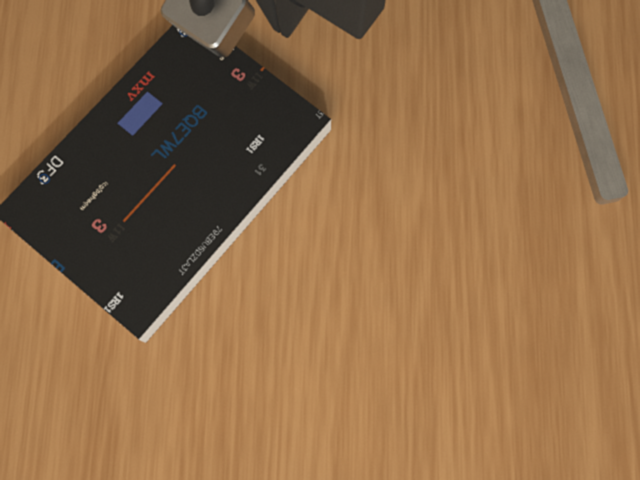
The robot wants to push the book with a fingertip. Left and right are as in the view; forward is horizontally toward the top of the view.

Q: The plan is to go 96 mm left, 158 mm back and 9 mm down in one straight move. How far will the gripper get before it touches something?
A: About 31 mm
